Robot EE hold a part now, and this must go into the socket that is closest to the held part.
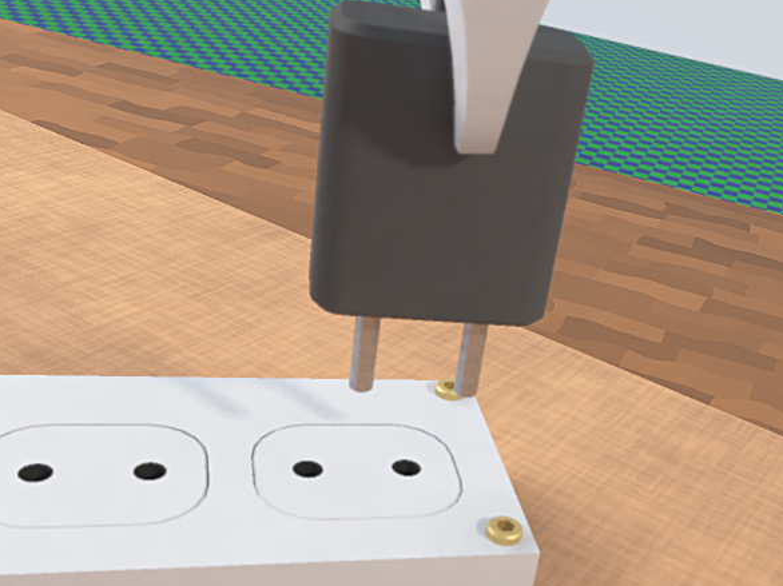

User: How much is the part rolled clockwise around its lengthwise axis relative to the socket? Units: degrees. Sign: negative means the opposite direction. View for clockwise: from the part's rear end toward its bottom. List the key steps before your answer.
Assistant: Across its bottom, its midline runs from [348, 387] to [476, 393]
Matched to the socket, that would run from [349, 390] to [475, 391]
So it's rolled about 4° clockwise
Answer: 4

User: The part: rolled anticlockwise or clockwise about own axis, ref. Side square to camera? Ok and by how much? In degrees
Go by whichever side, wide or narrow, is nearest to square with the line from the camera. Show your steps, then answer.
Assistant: Across its bottom, its midline runs from [348, 387] to [476, 393]
Square to the camera, that would run from [349, 382] to [476, 399]
So it's rolled about 10° anticlockwise
Answer: 10° anticlockwise

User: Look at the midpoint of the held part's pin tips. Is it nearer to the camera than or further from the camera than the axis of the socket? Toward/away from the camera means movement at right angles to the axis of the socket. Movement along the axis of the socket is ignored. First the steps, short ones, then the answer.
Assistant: Bottom at [413, 390], socket at [357, 468]
Gap along the axis ≈ 21.2 mm
Pushed straight in, it lands at [400, 485]
Its miss has a component of 12.3 px nearer to the camera
Scale that way ≈ 3.03 px/mm
Offset = 12.3 / 3.03 = 4.1 mm
Answer: nearer

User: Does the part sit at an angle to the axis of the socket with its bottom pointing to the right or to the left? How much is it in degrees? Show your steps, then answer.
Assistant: Bottom at [413, 390]
50 mm back along its center line: [450, 122]
If it were straight, that would be at [450, 122]
The difference has a component of 0.0 px to the left
At about 6.32 px/mm, that's 0.0 / 6.32 = 0.0 mm
Its rear end leans asin(0.0 / 50) = 0° that way
Answer: 0°

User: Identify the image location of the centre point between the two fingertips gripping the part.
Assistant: [461, 132]

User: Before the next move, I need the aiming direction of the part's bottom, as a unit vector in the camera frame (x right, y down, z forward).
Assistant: [-0.17, 0.87, 0.47]

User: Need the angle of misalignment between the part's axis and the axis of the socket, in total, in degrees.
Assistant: 0
